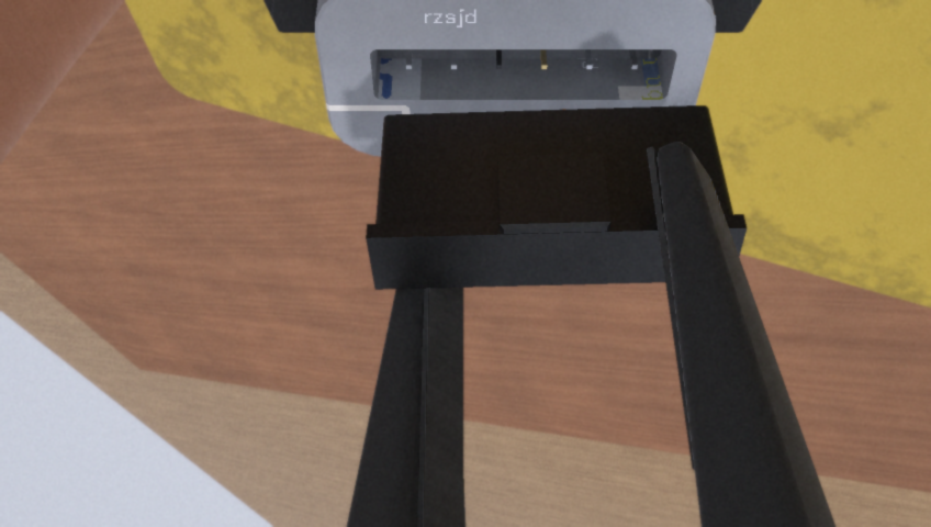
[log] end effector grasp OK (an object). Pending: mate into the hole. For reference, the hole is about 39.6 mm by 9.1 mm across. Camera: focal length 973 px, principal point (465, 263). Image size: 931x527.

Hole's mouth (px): (522, 75)
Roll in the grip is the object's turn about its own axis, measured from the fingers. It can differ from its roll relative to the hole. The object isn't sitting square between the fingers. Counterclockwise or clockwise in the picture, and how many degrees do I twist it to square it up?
Counterclockwise, 31°
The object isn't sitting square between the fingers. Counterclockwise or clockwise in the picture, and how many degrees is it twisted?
Clockwise, 31°
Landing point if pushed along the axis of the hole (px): (540, 64)
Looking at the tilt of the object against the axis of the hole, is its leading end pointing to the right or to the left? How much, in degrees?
0°
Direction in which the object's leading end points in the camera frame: [0.00, -0.77, 0.64]
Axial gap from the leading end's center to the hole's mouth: 12.3 mm
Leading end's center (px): (544, 134)
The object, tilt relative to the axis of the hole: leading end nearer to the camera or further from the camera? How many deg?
Further, 4°
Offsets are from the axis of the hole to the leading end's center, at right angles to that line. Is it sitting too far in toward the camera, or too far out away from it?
Too far in toward the camera
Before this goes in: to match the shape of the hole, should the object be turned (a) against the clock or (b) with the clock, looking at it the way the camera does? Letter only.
b
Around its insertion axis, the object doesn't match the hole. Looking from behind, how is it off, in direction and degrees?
Counter-clockwise by 2°
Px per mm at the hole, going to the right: 7.6
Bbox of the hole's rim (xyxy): [369, 49, 678, 100]
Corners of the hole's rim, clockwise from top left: (369, 49), (678, 49), (666, 100), (374, 100)
